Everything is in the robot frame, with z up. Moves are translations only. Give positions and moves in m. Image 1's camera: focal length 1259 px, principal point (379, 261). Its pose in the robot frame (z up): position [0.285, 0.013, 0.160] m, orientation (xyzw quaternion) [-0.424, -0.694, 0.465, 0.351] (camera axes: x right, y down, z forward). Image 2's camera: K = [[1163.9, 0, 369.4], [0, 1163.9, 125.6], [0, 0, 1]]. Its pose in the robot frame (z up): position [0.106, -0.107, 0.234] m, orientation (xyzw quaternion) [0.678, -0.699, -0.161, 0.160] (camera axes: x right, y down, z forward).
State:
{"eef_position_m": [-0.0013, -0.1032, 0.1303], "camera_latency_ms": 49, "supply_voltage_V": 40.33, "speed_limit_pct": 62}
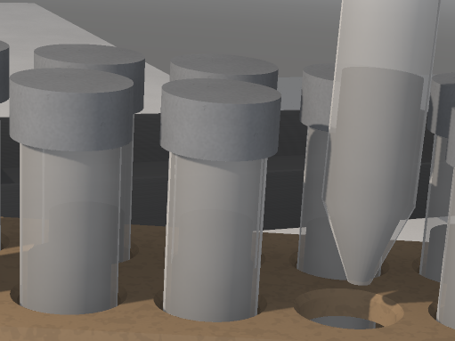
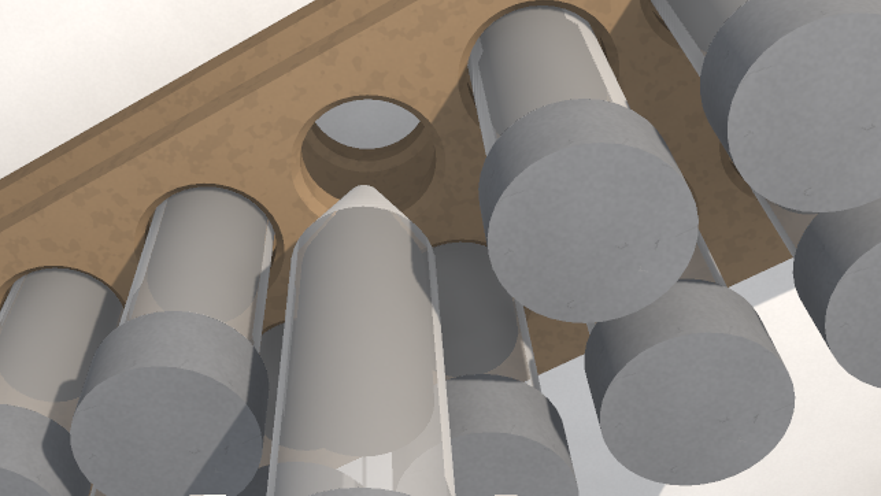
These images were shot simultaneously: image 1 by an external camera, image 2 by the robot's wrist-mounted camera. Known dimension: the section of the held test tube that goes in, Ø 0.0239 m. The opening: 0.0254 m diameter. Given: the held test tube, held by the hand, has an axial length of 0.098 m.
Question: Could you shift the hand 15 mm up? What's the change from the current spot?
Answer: [0.0000, 0.0000, 0.0150]
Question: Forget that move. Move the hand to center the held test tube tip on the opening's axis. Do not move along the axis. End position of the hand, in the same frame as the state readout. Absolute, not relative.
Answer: [0.0021, -0.1041, 0.1303]
